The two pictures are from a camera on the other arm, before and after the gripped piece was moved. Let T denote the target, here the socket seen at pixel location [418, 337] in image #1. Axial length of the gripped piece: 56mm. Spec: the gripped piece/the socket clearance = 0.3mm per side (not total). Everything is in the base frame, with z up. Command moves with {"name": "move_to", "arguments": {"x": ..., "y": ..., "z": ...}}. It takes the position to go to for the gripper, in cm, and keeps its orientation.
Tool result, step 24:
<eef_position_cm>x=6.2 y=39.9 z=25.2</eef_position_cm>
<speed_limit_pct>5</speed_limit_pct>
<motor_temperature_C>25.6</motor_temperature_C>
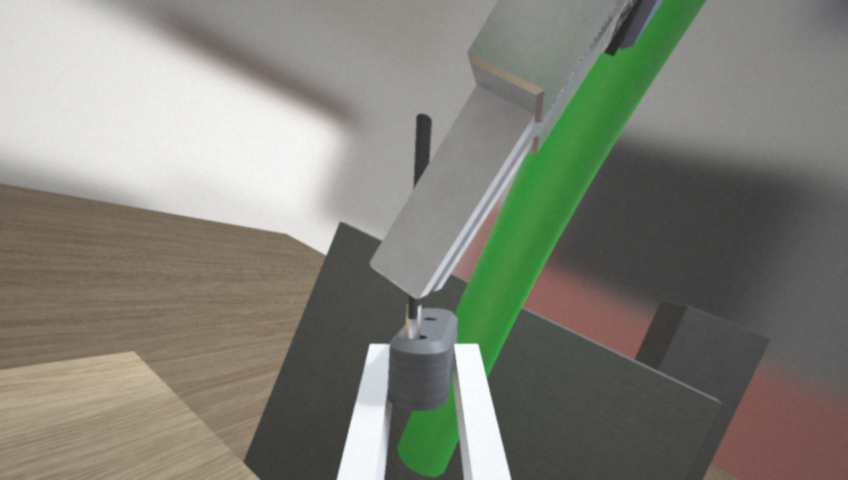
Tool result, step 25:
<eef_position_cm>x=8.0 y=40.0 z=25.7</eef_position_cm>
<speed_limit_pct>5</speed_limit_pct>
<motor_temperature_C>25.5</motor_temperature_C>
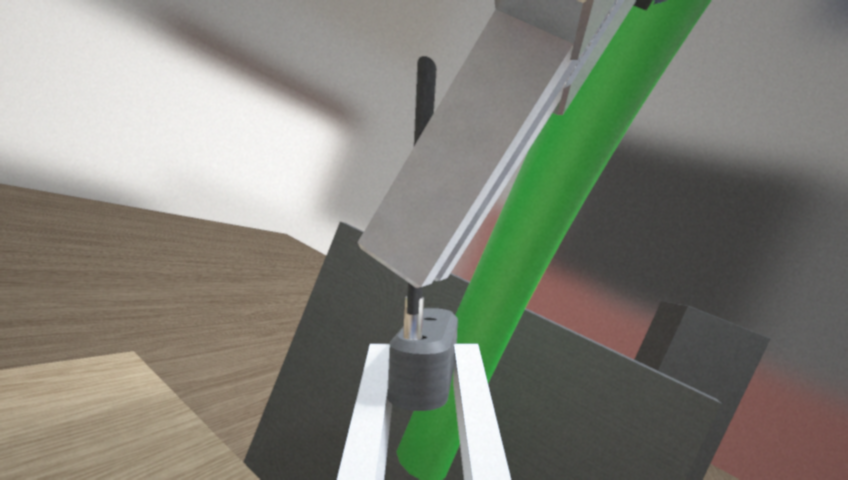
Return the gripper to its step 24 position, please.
{"name": "move_to", "arguments": {"x": 6.2, "y": 39.9, "z": 25.2}}

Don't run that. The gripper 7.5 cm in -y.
{"name": "move_to", "arguments": {"x": 8.0, "y": 32.5, "z": 25.7}}

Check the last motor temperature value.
25.5 C
